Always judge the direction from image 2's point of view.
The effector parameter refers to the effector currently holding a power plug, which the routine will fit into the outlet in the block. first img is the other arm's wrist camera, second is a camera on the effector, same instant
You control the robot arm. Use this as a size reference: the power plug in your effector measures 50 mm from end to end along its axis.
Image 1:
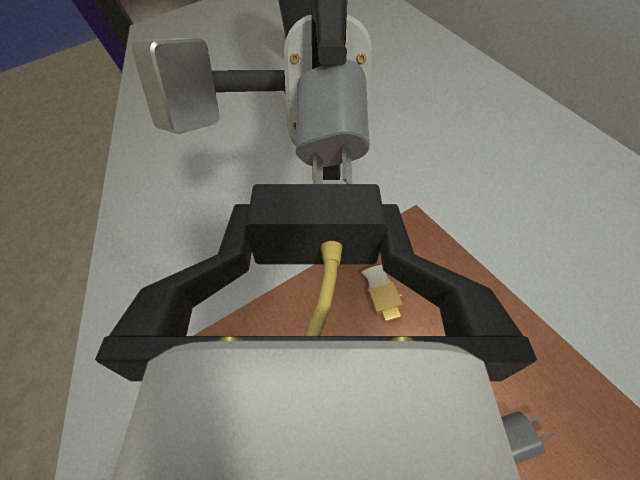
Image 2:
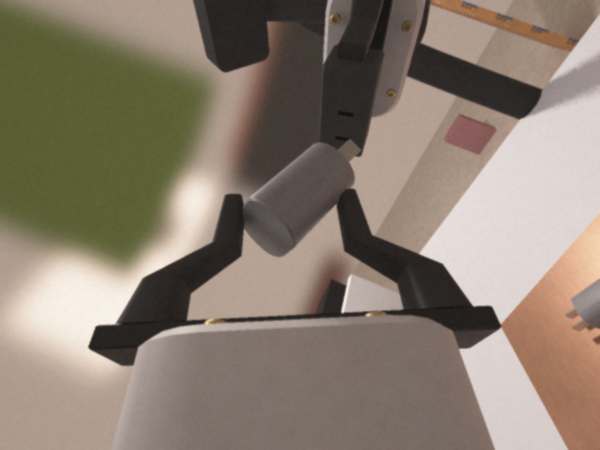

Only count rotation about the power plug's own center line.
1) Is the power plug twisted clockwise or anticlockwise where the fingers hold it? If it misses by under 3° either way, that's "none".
Clockwise
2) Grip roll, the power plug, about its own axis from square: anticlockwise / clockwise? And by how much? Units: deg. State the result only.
Clockwise, 26°
